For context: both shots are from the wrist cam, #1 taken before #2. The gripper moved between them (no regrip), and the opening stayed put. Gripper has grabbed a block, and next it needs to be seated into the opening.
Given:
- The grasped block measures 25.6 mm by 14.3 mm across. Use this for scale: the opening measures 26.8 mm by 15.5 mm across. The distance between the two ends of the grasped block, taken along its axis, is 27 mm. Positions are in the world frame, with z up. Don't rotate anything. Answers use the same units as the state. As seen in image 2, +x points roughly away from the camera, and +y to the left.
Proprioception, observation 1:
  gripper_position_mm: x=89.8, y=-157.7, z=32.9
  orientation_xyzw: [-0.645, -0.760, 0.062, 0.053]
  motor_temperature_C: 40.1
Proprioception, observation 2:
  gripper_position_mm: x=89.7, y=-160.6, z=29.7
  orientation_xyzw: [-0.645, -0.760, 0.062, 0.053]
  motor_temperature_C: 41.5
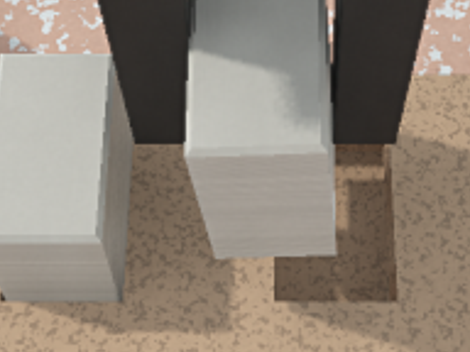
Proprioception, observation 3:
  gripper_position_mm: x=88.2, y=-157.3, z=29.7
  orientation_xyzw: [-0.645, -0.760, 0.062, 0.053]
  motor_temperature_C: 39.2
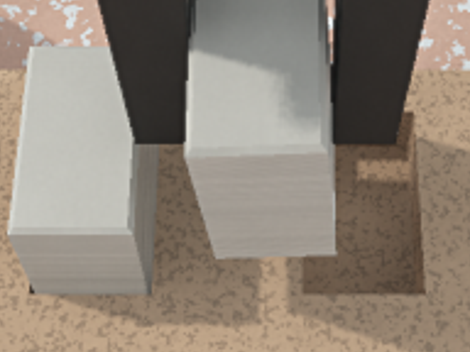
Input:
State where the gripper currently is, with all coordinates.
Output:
x=88.2, y=-157.3, z=29.7
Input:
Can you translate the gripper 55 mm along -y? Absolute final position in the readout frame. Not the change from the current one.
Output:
x=88.2, y=-212.3, z=29.7
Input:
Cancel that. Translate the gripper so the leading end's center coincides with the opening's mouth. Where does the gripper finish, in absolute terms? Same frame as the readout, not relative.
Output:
x=89.9, y=-168.2, z=19.9
